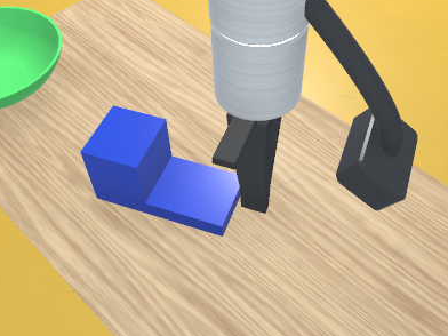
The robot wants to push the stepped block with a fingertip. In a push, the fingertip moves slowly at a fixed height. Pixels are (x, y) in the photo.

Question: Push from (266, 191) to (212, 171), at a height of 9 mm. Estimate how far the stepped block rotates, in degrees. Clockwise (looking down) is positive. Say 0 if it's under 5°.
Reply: -11
